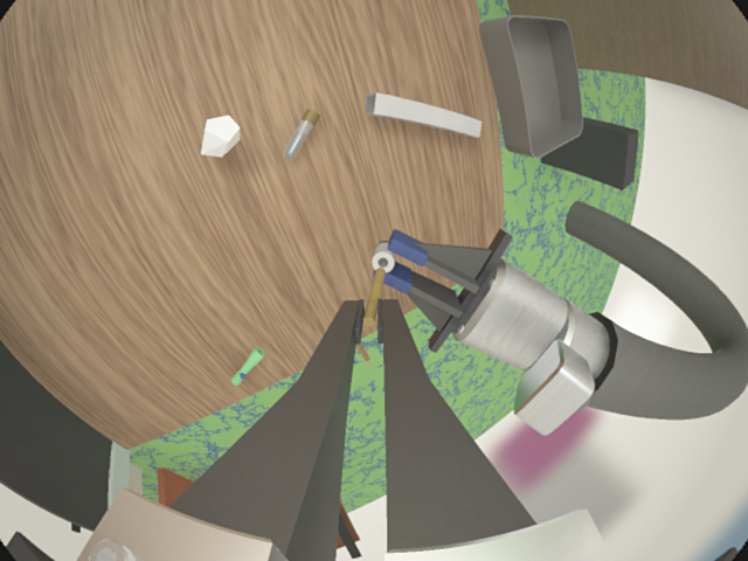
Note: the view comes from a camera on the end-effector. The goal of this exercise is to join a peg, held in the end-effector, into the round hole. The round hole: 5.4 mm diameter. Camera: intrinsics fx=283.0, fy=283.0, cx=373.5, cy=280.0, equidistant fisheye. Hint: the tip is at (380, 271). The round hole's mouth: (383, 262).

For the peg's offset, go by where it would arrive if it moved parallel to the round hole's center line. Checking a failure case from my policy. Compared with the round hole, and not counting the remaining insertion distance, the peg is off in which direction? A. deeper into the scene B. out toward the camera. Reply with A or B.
B
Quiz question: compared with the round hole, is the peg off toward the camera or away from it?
Toward it
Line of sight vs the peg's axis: 30.3 degrees
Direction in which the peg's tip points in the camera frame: [0.14, -0.52, 0.84]
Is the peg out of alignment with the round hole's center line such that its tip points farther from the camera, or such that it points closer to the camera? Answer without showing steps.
Closer
